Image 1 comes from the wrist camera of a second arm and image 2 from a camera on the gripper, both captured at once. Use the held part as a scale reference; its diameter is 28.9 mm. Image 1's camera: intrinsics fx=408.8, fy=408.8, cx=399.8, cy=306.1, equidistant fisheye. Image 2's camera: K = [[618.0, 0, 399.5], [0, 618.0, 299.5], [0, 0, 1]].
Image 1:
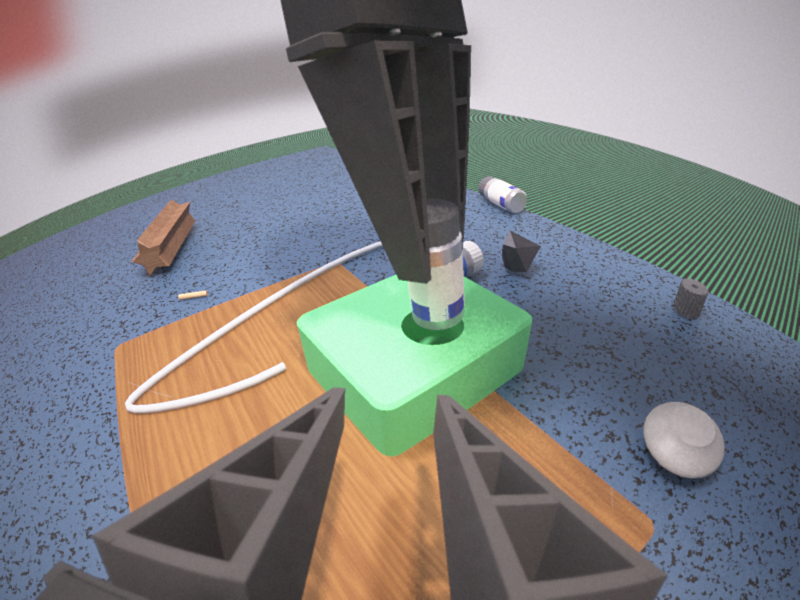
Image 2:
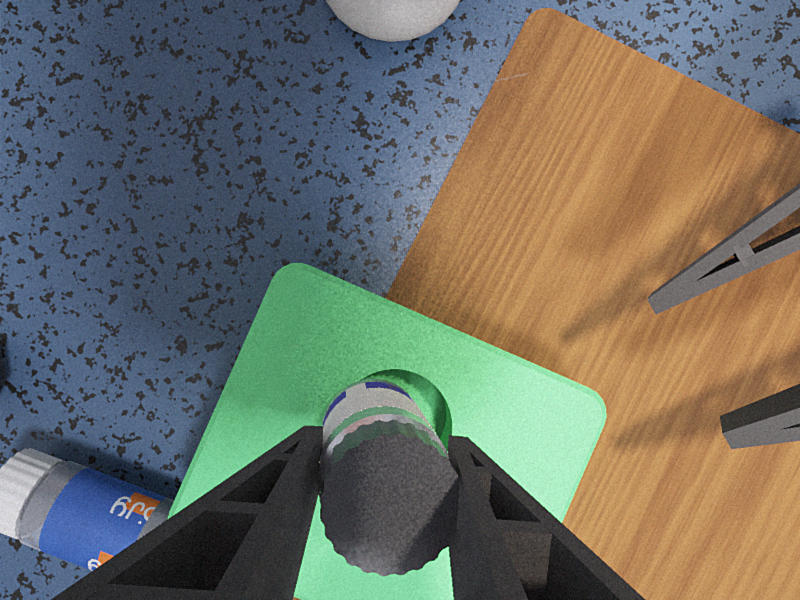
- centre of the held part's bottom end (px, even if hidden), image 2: (372, 426)
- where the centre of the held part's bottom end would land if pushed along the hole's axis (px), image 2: (372, 425)
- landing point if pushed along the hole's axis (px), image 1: (438, 318)
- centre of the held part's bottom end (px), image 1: (438, 315)
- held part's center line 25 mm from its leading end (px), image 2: (378, 450)
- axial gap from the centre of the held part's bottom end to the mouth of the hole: 0.003 m
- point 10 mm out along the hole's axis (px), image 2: (394, 434)
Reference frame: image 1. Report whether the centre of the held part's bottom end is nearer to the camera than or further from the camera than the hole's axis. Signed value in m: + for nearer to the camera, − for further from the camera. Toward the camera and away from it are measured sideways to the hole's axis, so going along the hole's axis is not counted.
-0.006
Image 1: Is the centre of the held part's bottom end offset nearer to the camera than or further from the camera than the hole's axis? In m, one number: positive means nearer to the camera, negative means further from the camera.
-0.006
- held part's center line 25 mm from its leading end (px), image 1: (435, 277)
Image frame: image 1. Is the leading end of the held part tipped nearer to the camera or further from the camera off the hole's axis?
further
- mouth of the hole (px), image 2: (394, 427)
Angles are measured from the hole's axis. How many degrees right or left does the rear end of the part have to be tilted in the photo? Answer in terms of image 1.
4° right.
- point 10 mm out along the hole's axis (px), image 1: (432, 309)
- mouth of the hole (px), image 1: (432, 324)
